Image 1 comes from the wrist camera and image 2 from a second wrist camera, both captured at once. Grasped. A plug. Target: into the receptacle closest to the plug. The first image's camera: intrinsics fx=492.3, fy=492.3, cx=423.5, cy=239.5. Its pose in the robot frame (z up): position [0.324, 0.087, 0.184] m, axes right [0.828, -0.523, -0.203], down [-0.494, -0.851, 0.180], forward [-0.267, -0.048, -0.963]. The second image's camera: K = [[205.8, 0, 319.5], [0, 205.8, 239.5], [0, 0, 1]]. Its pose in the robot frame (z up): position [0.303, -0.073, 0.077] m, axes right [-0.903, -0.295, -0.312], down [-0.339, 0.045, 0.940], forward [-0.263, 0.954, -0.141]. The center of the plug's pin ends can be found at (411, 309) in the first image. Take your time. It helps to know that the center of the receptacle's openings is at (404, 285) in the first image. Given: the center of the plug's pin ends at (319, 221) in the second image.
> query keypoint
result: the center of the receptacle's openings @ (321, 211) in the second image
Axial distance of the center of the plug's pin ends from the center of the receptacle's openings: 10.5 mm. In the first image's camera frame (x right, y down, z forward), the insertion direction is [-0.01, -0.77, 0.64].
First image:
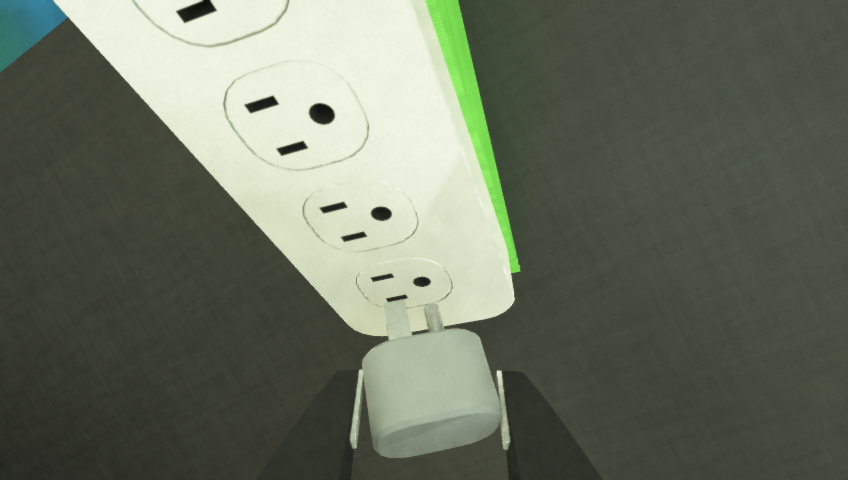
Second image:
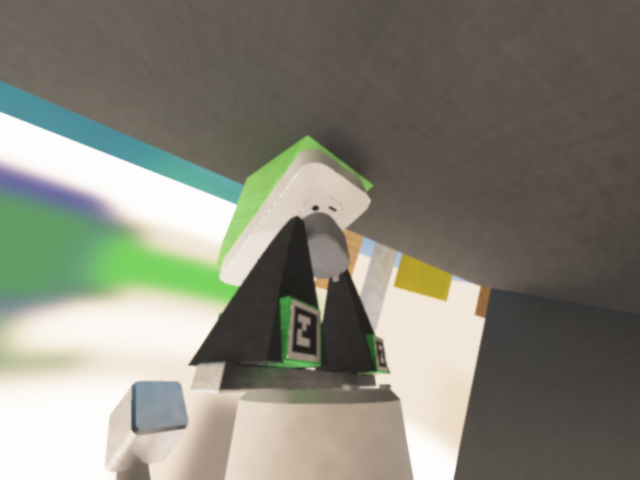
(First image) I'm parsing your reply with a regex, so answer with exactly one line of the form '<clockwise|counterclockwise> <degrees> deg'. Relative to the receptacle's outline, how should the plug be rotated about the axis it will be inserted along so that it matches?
counterclockwise 18 deg
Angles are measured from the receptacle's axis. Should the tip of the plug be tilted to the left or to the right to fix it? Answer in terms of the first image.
The tip should be tilted to the right.
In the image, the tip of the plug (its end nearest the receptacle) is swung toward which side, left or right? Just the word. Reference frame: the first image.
left
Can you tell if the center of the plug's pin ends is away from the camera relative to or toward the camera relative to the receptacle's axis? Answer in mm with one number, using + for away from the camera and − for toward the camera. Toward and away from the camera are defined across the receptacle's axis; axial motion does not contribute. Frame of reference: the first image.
-2.3
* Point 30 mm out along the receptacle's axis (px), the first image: (403, 373)
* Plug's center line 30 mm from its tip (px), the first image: (432, 405)
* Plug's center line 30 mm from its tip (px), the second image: (321, 249)
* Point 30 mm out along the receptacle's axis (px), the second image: (328, 242)
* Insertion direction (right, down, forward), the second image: [-0.14, -0.74, 0.65]
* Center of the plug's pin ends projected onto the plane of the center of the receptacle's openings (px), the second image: (317, 211)
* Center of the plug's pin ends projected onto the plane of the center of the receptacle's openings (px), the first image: (411, 281)
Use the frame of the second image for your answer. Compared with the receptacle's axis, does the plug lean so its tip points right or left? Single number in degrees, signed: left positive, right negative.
-4
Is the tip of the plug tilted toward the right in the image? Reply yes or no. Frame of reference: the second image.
yes
